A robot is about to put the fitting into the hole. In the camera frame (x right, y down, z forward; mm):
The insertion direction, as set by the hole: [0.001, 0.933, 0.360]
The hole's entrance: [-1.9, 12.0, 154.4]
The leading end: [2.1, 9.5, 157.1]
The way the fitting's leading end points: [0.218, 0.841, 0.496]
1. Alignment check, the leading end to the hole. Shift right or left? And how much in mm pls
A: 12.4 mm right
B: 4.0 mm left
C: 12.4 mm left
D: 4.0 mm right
B
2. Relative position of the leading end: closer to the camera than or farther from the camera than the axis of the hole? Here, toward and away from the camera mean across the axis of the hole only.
farther
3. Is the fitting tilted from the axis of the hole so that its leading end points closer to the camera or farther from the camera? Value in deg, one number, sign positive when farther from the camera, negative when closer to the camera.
9
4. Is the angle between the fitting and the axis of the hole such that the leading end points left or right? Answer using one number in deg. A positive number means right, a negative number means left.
13
